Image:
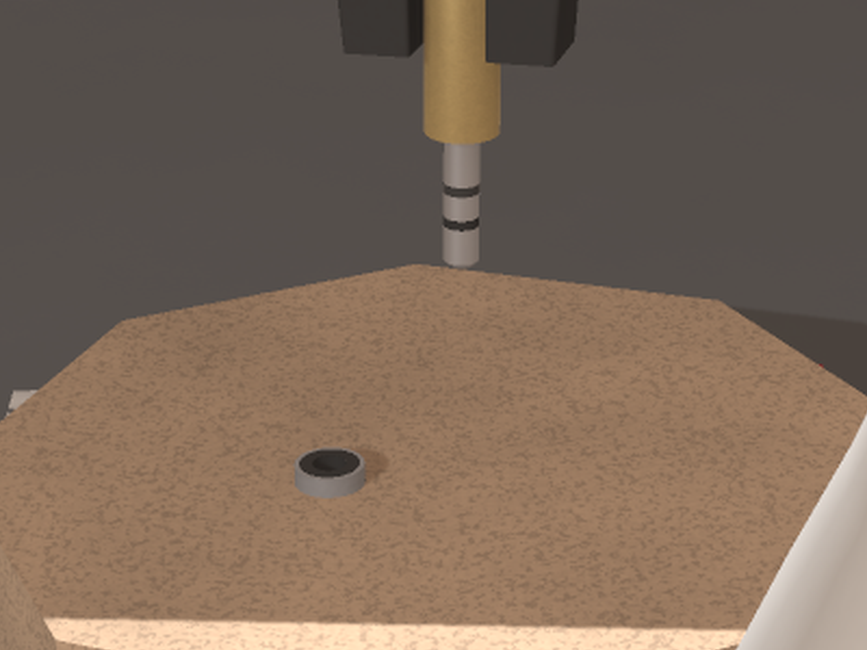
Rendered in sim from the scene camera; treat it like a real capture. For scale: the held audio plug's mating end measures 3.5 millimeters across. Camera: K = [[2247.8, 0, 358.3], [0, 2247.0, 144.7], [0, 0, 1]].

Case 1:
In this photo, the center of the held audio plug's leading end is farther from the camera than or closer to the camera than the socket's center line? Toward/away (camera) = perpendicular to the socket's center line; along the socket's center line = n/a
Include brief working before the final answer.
Leading end at [461, 263], socket at [329, 463]
Gap along the axis ≈ 29.9 mm
Pushed straight in, it lands at [465, 532]
Its miss has a component of 72.7 px closer to the camera
Scale that way ≈ 4.46 px/mm
Offset = 72.7 / 4.46 = 16.3 mm
Final answer: closer
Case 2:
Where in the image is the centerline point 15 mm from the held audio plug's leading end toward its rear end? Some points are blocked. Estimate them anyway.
[462, 120]
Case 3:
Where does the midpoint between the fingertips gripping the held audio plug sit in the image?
[459, 46]
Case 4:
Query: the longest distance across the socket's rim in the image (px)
34
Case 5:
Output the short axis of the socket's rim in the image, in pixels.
16
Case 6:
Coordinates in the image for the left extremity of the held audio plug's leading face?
[448, 263]
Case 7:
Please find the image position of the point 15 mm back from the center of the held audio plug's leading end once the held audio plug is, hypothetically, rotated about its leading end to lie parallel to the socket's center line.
[458, 119]
